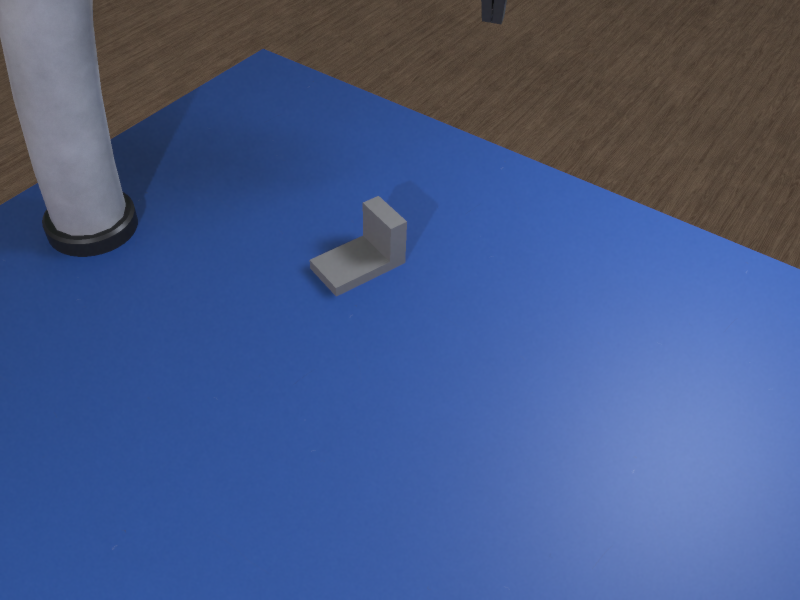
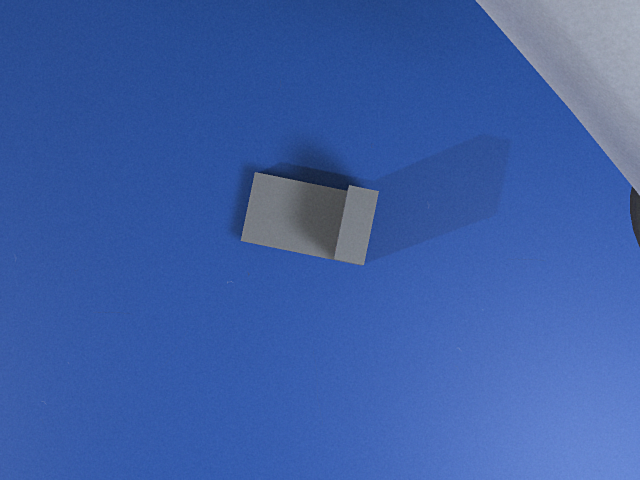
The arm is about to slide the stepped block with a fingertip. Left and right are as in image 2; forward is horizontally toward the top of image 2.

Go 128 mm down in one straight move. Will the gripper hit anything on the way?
No.
